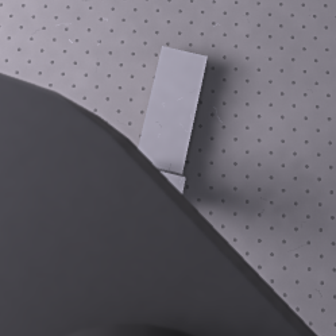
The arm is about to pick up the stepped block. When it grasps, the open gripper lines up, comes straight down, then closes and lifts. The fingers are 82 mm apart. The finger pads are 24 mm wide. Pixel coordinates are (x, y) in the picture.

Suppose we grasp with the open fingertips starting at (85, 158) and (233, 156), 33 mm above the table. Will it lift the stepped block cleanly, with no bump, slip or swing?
Yes.
